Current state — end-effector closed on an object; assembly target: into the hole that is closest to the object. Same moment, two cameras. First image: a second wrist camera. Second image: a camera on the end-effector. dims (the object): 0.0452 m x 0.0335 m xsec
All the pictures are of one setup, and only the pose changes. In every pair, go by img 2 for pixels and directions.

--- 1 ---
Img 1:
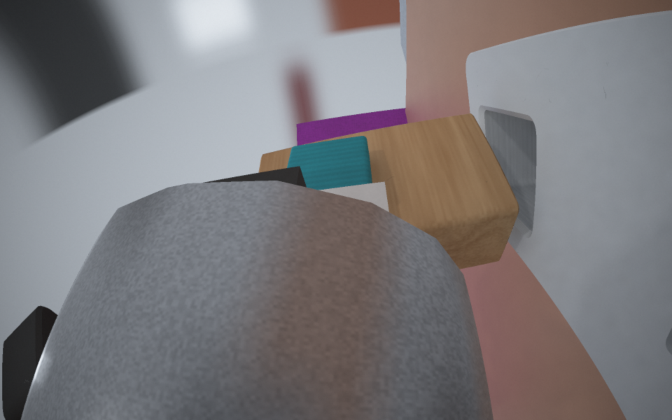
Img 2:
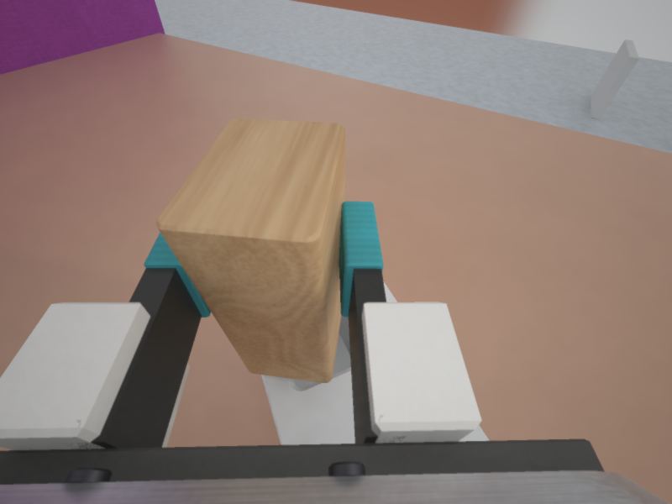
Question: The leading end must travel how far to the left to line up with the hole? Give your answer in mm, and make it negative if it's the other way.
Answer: -6.7

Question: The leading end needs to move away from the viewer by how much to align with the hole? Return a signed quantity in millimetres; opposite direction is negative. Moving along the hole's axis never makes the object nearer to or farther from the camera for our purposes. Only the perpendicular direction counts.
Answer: 3.3

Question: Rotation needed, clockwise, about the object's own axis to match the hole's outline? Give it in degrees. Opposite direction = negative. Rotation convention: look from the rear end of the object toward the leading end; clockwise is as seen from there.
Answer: -32

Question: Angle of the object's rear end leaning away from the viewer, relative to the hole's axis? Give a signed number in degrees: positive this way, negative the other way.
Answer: -1

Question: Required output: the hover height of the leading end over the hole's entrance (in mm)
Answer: 6.4

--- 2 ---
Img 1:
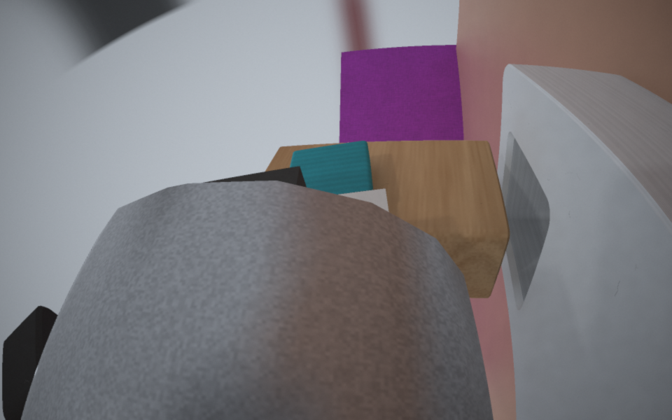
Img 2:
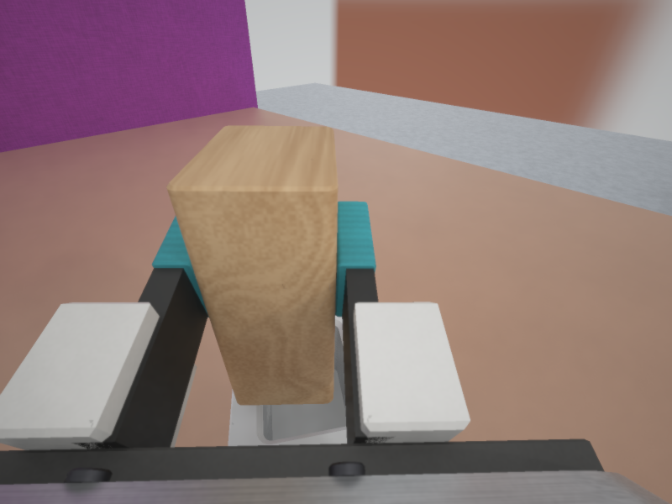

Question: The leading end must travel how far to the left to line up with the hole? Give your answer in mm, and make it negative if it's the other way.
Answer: -5.4

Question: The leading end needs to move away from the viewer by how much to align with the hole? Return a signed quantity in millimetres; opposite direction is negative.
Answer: -5.6

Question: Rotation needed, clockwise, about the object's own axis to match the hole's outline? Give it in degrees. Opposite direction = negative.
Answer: -9

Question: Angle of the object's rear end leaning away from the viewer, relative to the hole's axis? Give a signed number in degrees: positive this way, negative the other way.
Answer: 0

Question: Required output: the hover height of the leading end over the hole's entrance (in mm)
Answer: 7.0

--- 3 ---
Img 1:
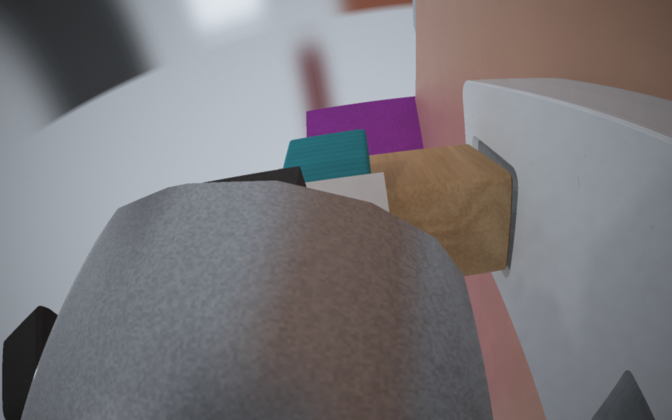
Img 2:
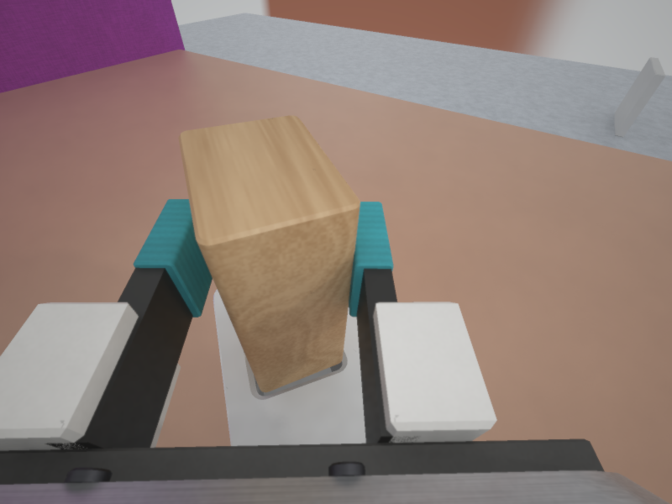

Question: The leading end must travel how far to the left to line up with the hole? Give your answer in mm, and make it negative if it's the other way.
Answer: 0.0

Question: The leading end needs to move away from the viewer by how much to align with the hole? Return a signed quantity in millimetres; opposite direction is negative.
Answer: 0.0

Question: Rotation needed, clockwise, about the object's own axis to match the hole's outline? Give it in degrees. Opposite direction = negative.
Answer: 2

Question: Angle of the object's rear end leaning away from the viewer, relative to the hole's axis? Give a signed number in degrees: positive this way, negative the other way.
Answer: -3

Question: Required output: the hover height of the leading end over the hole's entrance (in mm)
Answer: 1.2
